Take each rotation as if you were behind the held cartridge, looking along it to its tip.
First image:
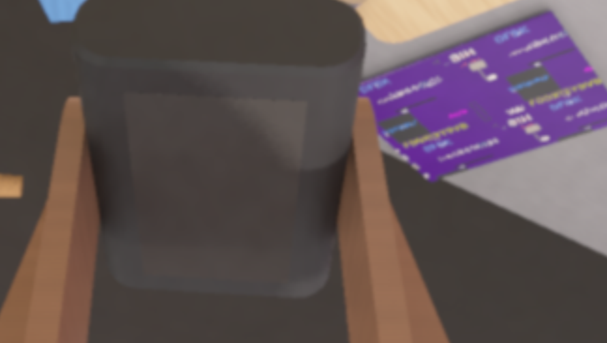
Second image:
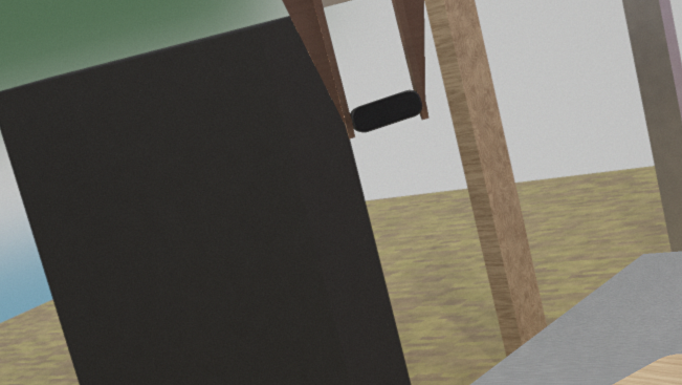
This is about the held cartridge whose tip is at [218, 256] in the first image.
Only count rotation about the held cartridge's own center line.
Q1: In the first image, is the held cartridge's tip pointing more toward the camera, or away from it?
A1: away
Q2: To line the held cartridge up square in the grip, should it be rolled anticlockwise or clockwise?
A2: anticlockwise
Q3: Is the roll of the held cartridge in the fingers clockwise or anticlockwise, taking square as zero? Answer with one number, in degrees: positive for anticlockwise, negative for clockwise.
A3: -4
